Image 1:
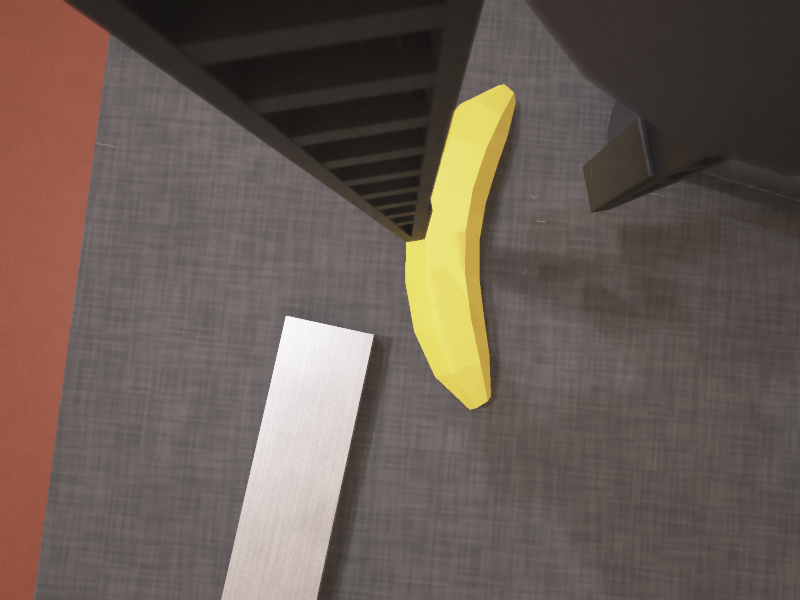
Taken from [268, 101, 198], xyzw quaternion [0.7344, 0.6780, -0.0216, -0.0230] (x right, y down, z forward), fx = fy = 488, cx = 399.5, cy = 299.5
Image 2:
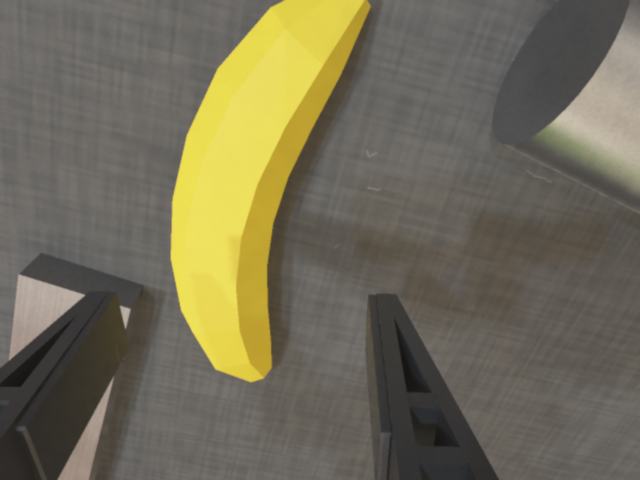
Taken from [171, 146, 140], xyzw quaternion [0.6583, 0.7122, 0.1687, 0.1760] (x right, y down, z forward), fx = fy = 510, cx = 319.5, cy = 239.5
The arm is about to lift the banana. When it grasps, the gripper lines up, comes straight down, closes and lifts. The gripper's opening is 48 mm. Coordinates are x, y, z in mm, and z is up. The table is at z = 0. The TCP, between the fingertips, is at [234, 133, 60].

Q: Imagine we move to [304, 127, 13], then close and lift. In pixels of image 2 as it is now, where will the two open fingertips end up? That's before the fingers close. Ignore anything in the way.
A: [177, 398] and [316, 400]

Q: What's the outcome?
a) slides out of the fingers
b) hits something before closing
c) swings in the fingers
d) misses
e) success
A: d

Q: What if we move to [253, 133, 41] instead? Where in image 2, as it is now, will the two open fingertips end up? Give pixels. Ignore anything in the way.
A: [159, 335] and [352, 337]

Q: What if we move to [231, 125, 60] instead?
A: [81, 304] and [326, 307]

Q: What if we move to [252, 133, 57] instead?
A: [137, 375] and [356, 378]

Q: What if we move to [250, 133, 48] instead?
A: [147, 342] and [353, 345]
